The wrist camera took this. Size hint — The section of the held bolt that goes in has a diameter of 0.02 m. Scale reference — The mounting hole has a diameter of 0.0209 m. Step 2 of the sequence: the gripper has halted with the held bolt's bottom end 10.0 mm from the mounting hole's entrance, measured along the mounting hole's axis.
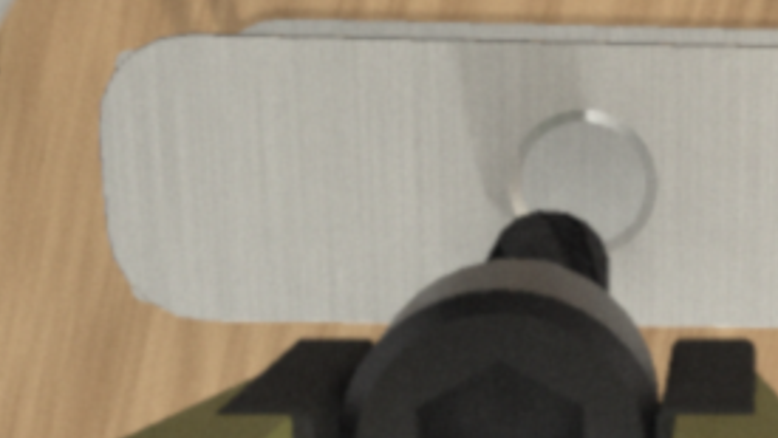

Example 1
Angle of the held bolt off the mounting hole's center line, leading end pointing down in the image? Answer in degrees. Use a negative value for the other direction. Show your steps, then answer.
Leading end at (549, 268)
50 mm back along its center line: (533, 329)
If it were straight, that would be at (521, 342)
The difference has a component of 11.9 px up in the image
At about 7.39 px/mm, that's 11.9 / 7.39 = 1.6 mm
Its tail end leans asin(1.6 / 50) = 2° that way, so its leading end points down in the image
Answer: 2

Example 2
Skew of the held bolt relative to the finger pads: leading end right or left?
Left

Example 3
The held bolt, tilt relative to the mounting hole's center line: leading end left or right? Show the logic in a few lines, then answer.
Leading end at (549, 268)
50 mm back along its center line: (533, 329)
If it were straight, that would be at (521, 342)
The difference has a component of 12.2 px right
At about 7.66 px/mm, that's 12.2 / 7.66 = 1.6 mm
Its tail end leans asin(1.6 / 50) = 2° that way, so its leading end points left
Answer: Left

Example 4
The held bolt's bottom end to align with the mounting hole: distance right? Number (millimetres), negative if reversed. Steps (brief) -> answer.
Leading end at (549, 268), mounting hole at (583, 184)
Gap along the axis ≈ 10.0 mm
Pushed straight in, it lands at (553, 256)
Its miss has a component of 31.8 px left
Scale that way ≈ 5.95 px/mm
Offset = 31.8 / 5.95 = 5.3 mm
Answer: 5.3

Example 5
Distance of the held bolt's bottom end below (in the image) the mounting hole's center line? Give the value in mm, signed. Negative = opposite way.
12.3

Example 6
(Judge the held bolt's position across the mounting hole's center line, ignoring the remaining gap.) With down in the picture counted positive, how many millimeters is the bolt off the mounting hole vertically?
12.3 mm
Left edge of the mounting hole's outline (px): (520, 184)
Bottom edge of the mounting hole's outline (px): (584, 245)
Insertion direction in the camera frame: [-0.05, -0.24, 0.97]
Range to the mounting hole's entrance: 25.8 cm
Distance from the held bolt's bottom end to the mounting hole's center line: 13.4 mm
